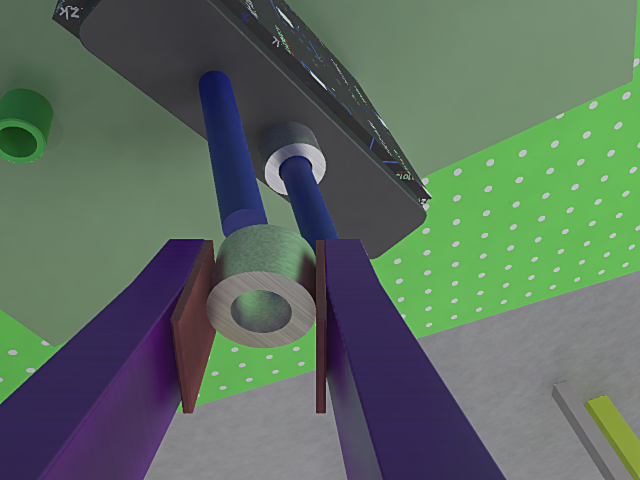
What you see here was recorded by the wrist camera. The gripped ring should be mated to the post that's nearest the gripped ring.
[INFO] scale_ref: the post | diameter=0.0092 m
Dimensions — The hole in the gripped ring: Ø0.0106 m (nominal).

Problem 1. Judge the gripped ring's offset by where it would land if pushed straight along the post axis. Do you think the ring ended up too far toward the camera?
No
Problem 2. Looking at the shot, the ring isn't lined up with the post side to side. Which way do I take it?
Left
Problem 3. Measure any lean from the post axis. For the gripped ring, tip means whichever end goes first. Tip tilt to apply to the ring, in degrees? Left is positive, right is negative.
+13°
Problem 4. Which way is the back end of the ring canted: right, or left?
It's canted left.
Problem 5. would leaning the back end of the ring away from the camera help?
yes
